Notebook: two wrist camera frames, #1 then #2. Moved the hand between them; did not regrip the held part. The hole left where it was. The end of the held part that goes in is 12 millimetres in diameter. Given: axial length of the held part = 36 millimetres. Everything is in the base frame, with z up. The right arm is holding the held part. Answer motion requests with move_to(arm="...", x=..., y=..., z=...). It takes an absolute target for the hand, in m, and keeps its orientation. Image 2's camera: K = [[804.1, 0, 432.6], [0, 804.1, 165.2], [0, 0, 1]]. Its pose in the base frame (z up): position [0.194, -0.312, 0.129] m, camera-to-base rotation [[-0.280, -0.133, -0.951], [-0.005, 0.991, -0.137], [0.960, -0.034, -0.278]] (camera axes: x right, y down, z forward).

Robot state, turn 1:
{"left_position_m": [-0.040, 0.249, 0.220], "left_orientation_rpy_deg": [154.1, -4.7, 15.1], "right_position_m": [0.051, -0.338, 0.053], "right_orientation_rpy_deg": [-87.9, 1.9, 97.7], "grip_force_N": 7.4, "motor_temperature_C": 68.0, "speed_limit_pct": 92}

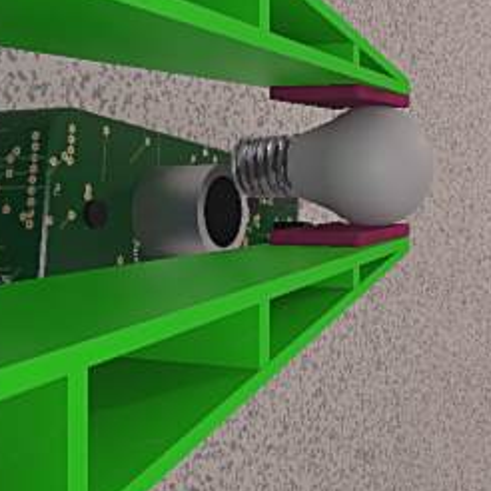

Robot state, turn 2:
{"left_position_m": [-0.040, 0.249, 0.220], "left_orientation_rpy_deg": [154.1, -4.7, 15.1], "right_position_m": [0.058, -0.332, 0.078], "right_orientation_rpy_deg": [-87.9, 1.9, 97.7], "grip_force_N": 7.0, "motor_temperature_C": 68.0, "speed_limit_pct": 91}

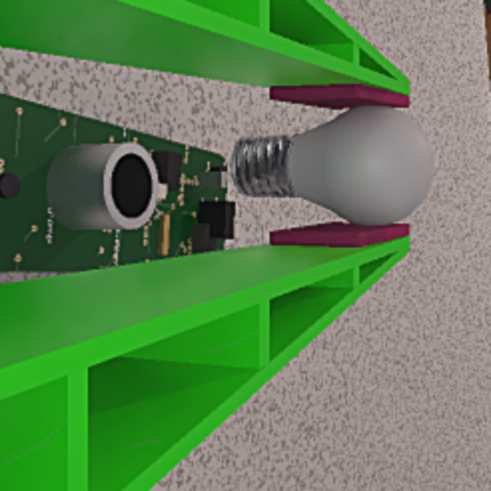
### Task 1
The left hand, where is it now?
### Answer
[-0.040, 0.249, 0.220]
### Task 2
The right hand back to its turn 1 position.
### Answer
move_to(arm="right", x=0.051, y=-0.338, z=0.053)
